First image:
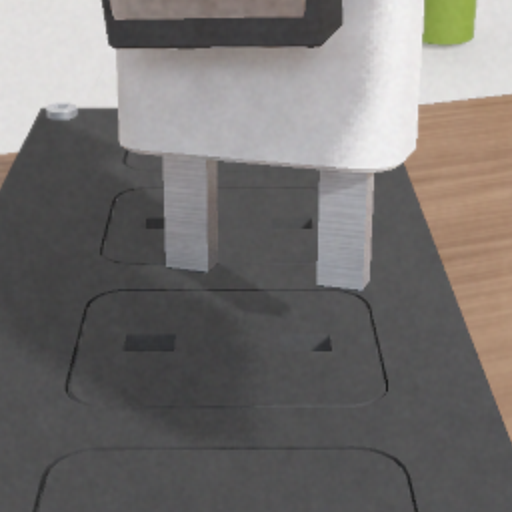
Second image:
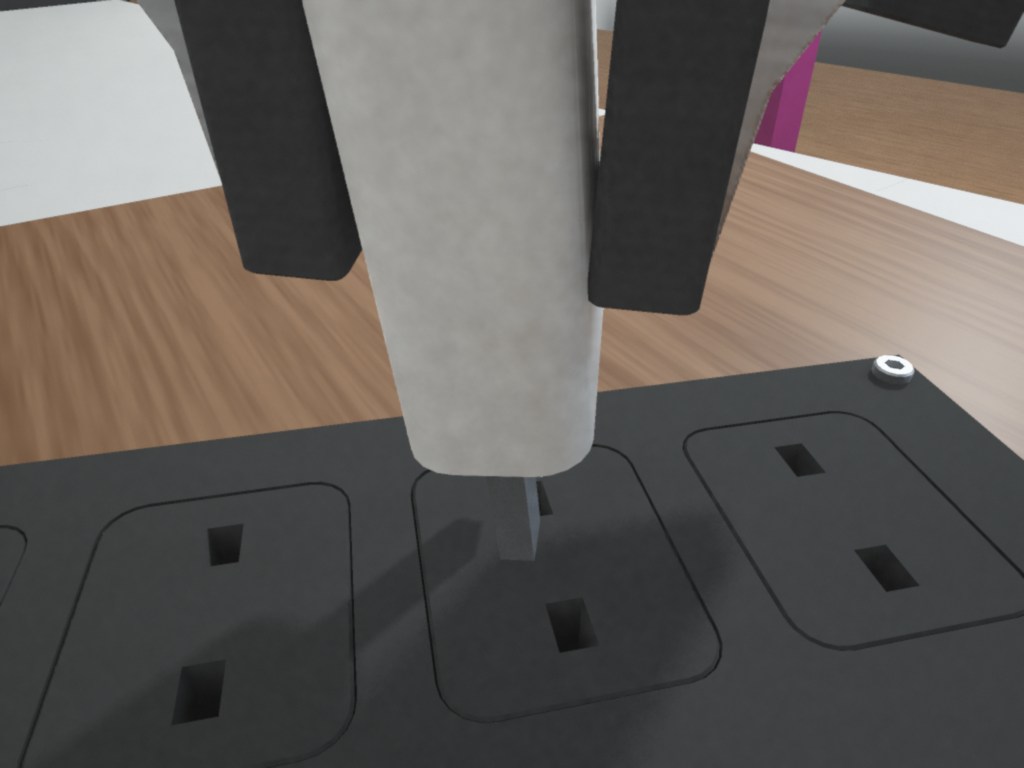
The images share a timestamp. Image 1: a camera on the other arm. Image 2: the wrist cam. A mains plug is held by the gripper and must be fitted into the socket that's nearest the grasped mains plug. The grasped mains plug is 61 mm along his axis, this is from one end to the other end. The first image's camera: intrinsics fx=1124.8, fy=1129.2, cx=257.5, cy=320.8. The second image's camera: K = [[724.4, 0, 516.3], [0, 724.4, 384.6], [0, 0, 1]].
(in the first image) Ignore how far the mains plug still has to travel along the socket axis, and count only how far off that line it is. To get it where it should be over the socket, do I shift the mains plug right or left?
left
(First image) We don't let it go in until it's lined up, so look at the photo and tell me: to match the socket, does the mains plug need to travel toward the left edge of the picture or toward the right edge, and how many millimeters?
Toward the left edge, 5.3 mm
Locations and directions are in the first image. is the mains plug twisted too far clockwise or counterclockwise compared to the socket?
clockwise
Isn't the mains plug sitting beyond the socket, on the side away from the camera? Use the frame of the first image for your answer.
Yes
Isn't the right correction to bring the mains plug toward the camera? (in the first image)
Yes
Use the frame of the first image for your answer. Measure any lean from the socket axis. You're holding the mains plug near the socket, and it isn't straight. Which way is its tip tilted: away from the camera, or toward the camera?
toward
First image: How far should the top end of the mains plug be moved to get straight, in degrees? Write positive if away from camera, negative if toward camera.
-6°
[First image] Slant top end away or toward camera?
toward
